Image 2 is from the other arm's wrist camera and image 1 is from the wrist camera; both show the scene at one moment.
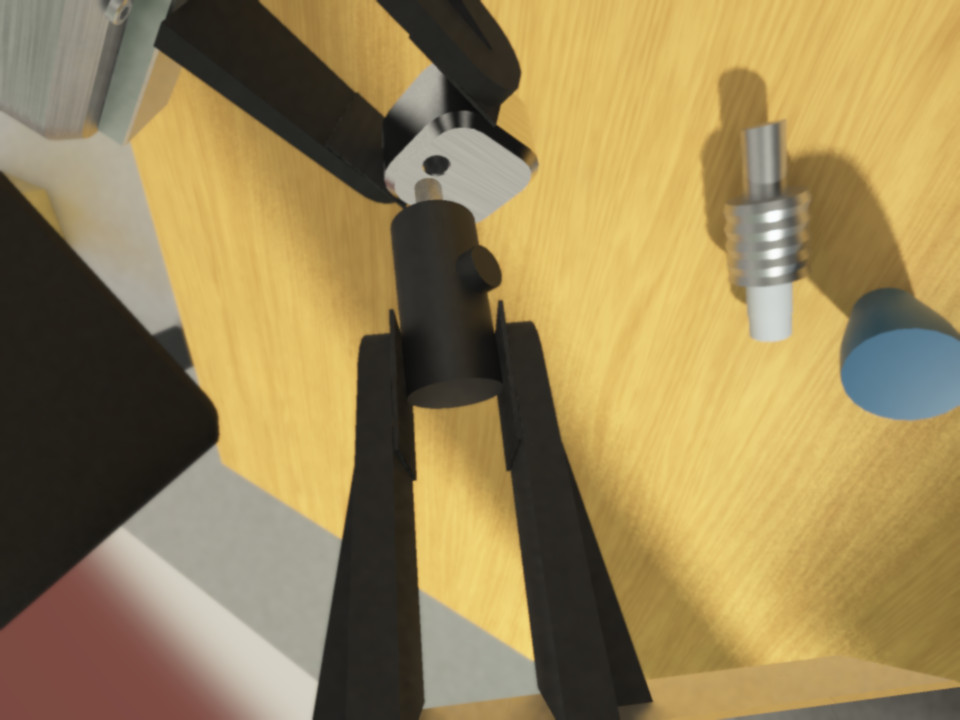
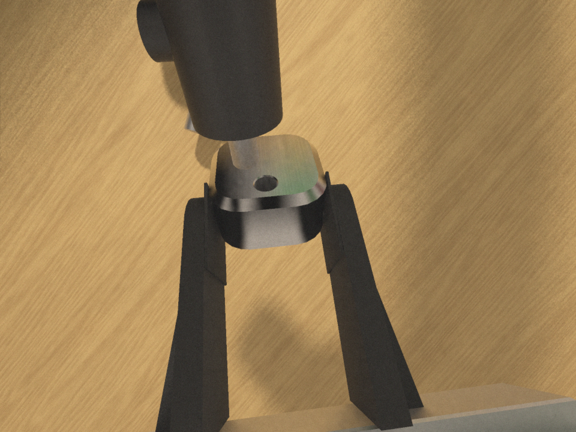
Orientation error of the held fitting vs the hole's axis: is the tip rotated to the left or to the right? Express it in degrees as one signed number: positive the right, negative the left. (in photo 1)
-2
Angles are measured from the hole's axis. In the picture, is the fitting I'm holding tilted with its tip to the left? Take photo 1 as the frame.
Yes
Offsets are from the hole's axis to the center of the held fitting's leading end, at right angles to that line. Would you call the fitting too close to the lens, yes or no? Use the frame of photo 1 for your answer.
Yes
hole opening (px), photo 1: (436, 166)
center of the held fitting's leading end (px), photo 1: (427, 187)
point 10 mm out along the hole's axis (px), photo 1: (440, 205)
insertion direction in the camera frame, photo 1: [-0.11, -0.93, 0.36]
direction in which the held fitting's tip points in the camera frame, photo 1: [-0.15, -0.93, 0.34]
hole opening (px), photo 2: (265, 183)
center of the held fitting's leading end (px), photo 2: (246, 162)
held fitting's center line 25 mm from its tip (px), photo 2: (218, 2)
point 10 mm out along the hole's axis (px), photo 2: (261, 146)
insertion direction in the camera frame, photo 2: [0.03, 0.68, 0.73]
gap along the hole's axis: 11 mm
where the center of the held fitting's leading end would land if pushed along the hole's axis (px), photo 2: (252, 201)
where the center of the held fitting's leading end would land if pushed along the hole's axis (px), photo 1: (423, 142)
